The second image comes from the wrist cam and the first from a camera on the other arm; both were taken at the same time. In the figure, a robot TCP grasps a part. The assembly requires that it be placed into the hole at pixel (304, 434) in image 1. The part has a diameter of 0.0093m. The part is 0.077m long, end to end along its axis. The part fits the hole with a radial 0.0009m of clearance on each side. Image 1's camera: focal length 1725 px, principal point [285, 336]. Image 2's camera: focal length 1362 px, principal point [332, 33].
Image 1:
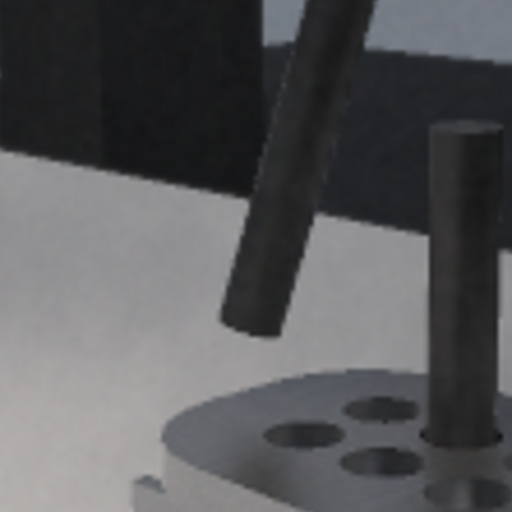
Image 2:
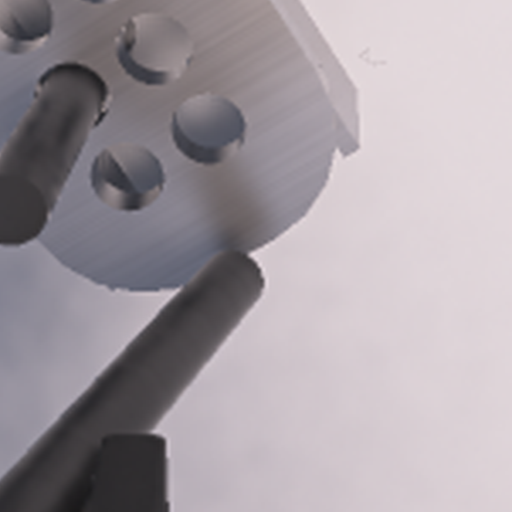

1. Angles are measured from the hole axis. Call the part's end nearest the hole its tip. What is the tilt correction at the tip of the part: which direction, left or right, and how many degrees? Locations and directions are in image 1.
Right, 16°
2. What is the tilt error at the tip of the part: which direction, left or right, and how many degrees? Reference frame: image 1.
Left, 16°
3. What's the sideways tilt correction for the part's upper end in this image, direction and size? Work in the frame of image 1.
Left, 16°
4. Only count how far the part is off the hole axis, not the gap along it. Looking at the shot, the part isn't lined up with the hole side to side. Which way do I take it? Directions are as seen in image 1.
Right
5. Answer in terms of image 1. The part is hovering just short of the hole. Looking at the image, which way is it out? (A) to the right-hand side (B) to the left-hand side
B
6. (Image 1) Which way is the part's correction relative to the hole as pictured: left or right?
Right
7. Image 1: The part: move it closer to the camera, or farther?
Closer
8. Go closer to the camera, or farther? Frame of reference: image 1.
Closer.
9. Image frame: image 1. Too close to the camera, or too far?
Too far.
